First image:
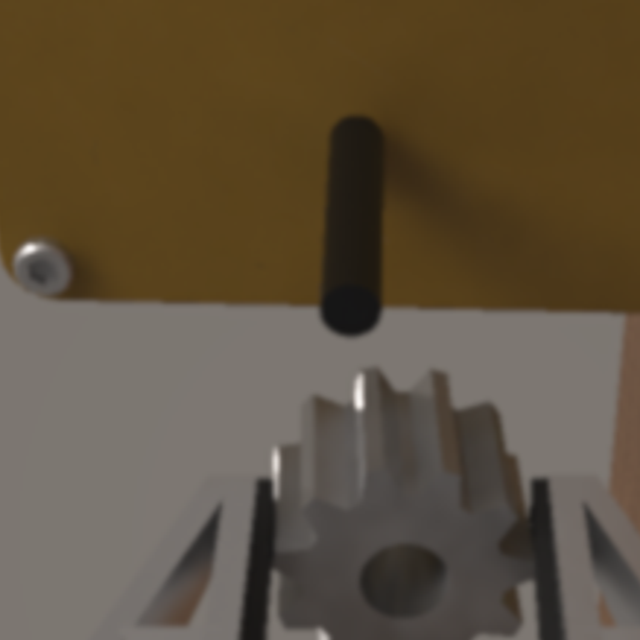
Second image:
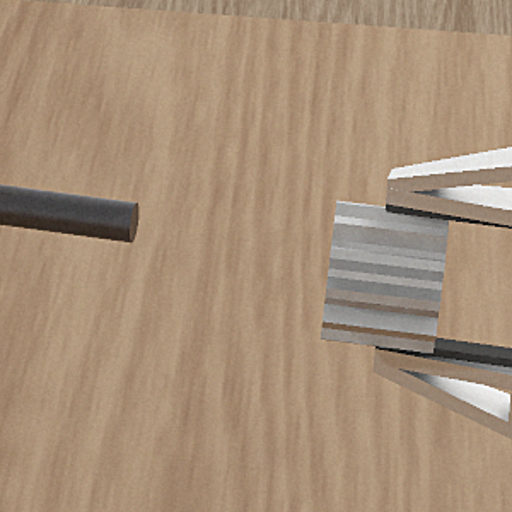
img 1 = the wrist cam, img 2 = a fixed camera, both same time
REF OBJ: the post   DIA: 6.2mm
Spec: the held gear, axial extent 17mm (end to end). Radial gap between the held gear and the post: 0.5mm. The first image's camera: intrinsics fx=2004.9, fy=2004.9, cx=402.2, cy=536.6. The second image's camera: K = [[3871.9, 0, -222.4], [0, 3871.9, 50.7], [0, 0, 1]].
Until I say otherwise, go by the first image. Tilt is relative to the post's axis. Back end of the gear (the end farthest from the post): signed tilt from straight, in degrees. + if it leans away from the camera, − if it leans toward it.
-8°
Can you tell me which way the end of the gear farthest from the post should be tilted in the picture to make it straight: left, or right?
Left
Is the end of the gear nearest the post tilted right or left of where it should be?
left
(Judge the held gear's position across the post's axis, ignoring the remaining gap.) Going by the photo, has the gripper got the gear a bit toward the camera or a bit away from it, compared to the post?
A bit toward the camera, 3.0 mm.
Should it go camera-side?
No.
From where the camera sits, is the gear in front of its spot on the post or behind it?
in front
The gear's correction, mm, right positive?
-4.4 mm
